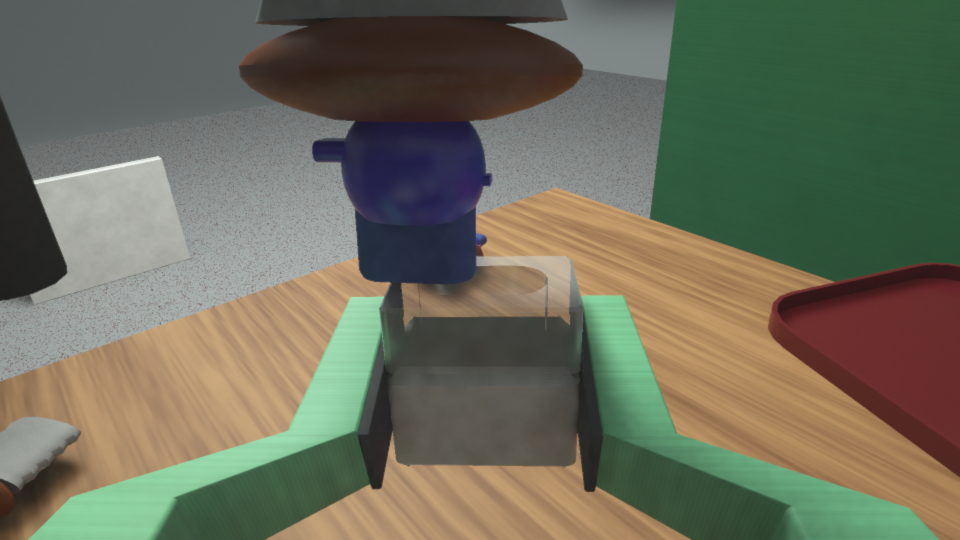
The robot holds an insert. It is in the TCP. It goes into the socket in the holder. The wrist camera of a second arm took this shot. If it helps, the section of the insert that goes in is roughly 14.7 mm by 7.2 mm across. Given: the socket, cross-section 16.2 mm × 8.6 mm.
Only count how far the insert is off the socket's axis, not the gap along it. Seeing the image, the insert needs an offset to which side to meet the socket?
The right
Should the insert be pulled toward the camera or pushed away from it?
pulled
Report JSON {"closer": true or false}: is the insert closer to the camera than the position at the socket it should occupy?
{"closer": false}
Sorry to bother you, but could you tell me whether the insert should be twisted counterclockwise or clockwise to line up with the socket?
Counterclockwise
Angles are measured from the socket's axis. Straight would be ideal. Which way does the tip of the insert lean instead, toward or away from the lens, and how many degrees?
Toward the lens, 6°
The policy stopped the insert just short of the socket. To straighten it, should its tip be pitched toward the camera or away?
Its tip should be pitched away from the camera.
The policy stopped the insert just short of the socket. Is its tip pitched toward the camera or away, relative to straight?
Its tip is pitched toward the camera.
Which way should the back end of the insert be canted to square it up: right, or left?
It should be canted left.
